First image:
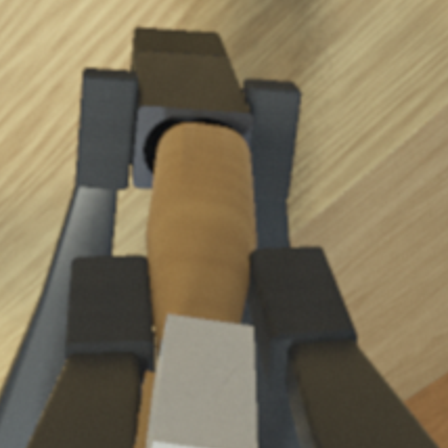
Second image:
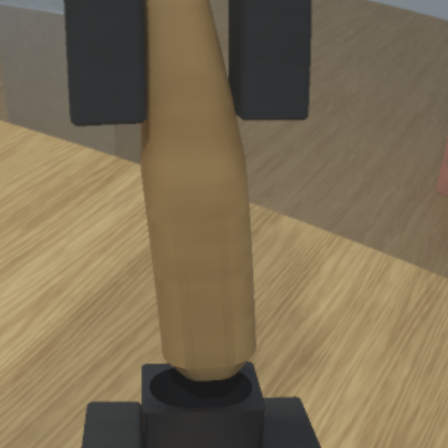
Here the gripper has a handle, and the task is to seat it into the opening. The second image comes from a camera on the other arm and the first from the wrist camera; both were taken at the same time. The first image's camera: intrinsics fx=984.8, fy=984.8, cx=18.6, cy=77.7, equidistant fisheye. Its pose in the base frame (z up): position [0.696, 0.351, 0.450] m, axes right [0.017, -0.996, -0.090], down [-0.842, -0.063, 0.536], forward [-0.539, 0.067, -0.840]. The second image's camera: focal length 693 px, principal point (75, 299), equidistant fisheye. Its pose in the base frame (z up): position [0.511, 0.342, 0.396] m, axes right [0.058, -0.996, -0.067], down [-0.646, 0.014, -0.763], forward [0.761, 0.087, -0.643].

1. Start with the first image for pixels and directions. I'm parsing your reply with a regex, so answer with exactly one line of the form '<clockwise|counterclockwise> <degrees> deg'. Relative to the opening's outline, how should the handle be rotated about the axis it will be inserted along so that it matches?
counterclockwise 3 deg

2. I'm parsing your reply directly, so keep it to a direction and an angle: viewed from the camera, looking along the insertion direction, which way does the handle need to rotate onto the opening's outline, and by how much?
counterclockwise 3°

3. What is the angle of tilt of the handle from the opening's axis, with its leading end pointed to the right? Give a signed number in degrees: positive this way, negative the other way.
5

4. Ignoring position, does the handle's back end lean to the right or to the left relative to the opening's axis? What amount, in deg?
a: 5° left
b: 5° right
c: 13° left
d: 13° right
a

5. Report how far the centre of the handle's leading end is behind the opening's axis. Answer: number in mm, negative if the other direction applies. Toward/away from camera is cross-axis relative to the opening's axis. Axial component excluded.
-1

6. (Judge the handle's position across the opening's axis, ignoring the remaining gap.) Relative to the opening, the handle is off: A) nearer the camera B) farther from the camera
A

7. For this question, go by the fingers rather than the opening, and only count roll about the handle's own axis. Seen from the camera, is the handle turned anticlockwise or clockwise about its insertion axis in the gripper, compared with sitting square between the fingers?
Clockwise

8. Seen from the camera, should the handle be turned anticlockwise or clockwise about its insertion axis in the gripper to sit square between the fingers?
Anticlockwise
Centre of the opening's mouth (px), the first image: (192, 151)
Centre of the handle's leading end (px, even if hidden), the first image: (204, 147)
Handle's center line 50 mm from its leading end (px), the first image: (198, 290)
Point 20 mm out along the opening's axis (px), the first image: (201, 197)
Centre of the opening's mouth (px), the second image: (200, 386)
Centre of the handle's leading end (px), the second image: (210, 369)
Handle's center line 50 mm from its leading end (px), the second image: (183, 75)
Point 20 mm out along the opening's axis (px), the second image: (203, 279)
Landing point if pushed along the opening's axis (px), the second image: (210, 380)
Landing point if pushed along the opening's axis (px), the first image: (203, 143)
